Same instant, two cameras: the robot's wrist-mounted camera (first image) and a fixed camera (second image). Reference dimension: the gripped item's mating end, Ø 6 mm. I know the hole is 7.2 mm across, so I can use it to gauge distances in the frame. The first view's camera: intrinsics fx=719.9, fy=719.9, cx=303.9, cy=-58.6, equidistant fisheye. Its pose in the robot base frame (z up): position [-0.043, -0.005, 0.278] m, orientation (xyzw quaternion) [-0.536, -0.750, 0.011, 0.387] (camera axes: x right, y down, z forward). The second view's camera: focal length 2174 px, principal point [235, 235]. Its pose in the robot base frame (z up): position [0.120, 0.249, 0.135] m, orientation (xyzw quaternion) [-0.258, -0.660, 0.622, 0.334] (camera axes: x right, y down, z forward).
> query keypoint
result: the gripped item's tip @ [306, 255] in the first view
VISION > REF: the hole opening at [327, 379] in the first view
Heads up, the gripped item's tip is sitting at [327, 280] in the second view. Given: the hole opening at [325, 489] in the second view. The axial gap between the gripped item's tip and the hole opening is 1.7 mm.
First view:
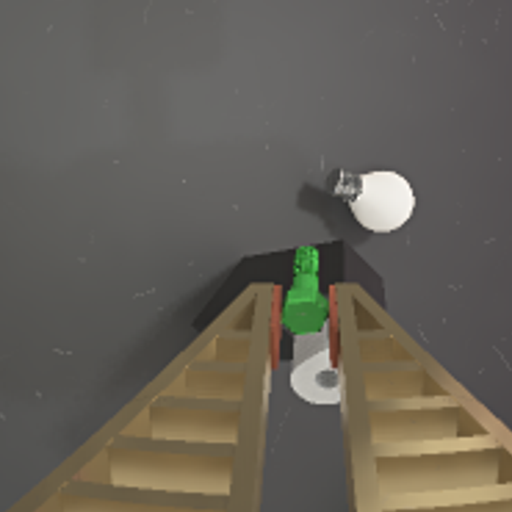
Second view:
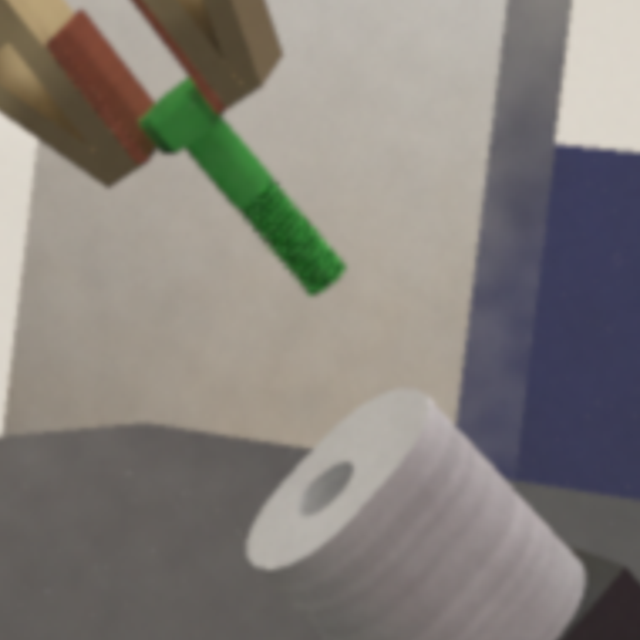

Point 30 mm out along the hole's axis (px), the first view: [326, 456]
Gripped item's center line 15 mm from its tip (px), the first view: [305, 286]
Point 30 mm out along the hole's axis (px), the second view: [121, 276]
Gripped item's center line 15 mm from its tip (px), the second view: [246, 184]
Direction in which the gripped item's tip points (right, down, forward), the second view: [0.63, 0.74, 0.24]
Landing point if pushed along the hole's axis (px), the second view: [337, 290]
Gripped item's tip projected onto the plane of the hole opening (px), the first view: [306, 252]

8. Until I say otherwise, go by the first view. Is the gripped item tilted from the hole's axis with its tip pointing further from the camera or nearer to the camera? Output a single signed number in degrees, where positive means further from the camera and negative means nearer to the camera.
4

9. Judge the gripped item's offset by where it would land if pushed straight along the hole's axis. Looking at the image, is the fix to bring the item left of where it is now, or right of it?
The fix is to bring it right.

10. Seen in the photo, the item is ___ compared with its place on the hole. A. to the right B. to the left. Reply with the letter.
B

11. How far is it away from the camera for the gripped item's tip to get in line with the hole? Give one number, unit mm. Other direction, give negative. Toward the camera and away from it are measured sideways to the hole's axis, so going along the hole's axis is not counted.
43

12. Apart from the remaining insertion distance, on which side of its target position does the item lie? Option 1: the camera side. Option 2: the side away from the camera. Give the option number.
1

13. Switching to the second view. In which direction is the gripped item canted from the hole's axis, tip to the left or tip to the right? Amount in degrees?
2° left
